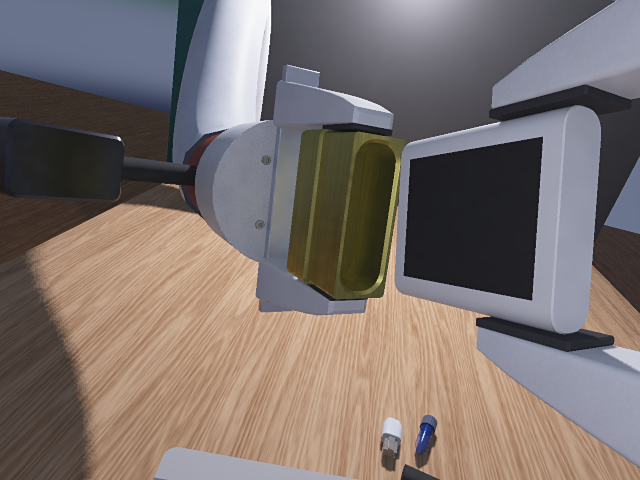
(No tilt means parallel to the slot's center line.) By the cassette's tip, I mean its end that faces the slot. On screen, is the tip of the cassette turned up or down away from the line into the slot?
down
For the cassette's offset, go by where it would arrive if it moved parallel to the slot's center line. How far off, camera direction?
7.1 mm too far from the camera.
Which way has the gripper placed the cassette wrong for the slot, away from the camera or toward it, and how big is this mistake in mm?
Away from the camera, 7.1 mm.
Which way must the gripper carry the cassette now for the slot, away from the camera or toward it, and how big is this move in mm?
Toward the camera, 7.1 mm.
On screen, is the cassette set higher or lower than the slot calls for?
higher
